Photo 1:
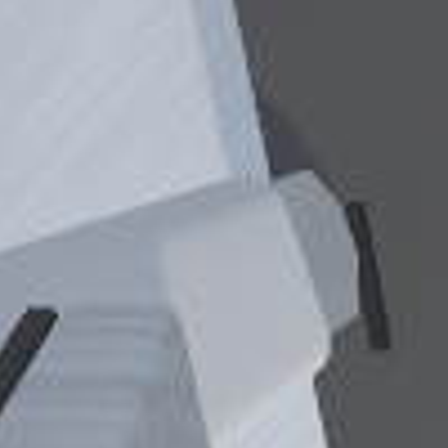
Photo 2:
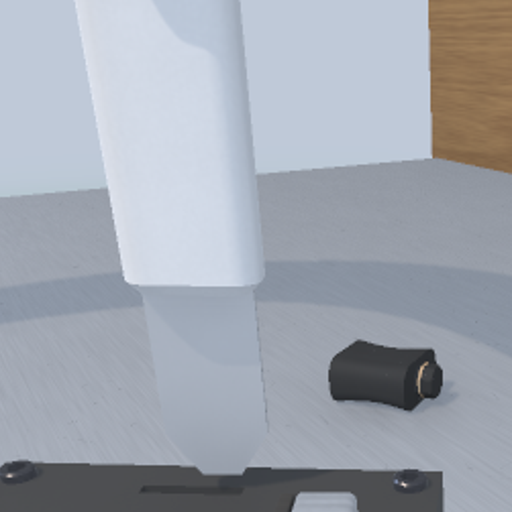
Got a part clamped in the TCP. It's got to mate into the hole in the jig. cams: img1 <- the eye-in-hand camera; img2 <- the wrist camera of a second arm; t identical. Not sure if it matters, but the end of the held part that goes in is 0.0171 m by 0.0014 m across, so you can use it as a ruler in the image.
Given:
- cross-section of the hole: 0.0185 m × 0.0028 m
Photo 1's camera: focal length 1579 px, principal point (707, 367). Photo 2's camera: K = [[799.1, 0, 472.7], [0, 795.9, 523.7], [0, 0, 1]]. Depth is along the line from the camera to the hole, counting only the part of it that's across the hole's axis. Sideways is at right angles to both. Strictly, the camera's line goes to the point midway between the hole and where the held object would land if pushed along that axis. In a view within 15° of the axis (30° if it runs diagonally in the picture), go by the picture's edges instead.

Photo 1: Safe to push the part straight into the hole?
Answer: Not yet. Swing the part's back end 2 degrees to the right, pivoting on its tip. Turn it 8 degrees clockwise, as seen from its back end. Move the part 1.3 mm to the right and 5.9 mm toward the bottom of the picture. Then push it straight in.
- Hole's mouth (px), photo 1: (367, 277)
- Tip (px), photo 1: (347, 233)
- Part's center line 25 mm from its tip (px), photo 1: (281, 269)
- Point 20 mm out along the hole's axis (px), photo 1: (327, 315)
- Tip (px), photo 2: (223, 473)
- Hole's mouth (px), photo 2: (192, 490)
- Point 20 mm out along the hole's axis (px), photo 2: (169, 385)
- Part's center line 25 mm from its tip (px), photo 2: (204, 335)
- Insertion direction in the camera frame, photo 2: [0.00, 0.85, 0.53]
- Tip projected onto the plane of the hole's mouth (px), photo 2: (226, 489)
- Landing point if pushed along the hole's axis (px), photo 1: (354, 229)
